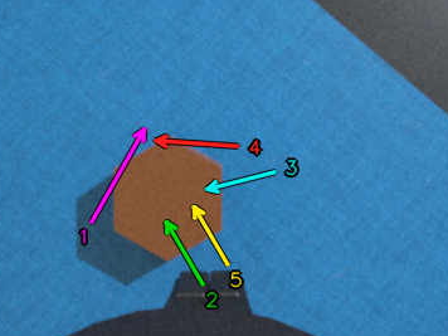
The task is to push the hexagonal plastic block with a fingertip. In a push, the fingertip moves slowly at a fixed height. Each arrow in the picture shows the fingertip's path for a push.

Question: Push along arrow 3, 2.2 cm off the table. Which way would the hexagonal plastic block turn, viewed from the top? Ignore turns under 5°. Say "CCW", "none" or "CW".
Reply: none
